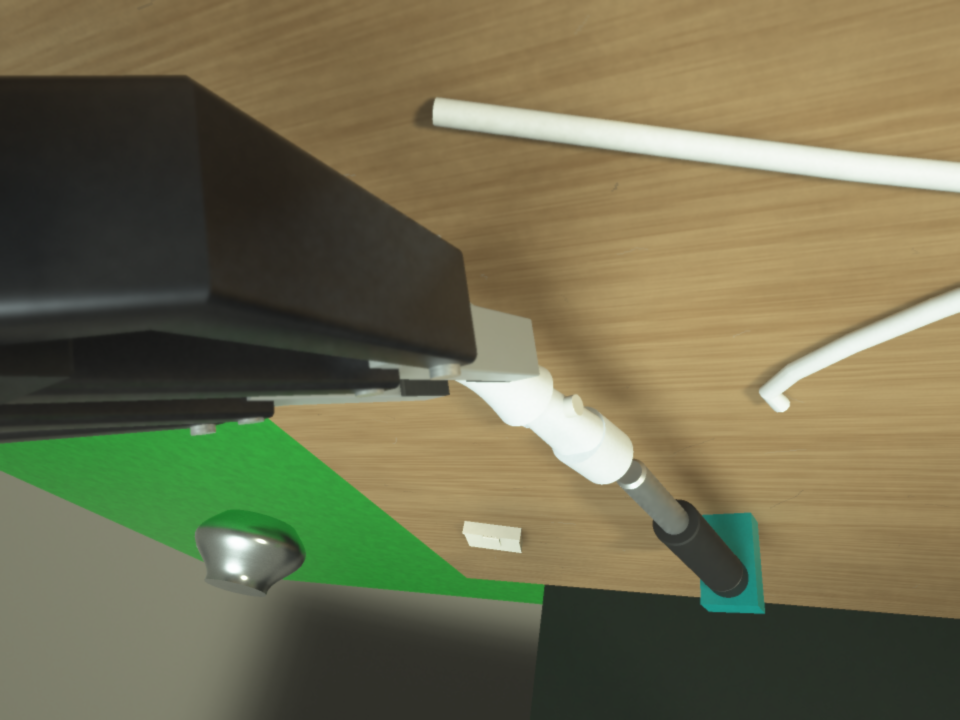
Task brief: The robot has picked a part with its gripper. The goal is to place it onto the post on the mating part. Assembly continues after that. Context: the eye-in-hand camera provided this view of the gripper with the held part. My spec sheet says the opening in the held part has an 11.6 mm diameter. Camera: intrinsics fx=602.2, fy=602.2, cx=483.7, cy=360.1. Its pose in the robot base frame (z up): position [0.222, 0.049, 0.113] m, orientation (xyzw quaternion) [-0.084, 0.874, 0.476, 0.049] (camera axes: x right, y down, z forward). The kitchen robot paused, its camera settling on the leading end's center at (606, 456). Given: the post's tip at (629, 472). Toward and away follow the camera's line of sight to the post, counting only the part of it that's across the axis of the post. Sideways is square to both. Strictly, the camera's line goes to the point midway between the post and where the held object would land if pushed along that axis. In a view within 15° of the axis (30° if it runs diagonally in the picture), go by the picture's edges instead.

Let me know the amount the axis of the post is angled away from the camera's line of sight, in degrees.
33 degrees
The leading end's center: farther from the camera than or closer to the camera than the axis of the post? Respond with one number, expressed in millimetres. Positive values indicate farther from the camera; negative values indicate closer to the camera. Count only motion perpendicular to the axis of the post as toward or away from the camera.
1.5
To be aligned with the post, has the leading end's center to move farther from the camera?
No
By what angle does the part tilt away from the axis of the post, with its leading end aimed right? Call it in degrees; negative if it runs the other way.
6
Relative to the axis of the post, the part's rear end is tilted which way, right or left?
Left
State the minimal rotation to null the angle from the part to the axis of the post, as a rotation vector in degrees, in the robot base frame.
[3, 2, -5]
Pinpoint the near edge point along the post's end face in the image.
(637, 480)
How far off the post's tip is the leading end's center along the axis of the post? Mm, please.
12.5 mm
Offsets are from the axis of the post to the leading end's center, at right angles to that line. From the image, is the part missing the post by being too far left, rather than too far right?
Yes
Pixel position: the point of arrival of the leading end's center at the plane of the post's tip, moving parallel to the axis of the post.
(622, 473)
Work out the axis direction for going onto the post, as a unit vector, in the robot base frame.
[-0.63, 0.77, 0.00]
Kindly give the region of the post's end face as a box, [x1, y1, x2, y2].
[616, 460, 641, 484]
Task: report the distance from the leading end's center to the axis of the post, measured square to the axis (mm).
2.3 mm
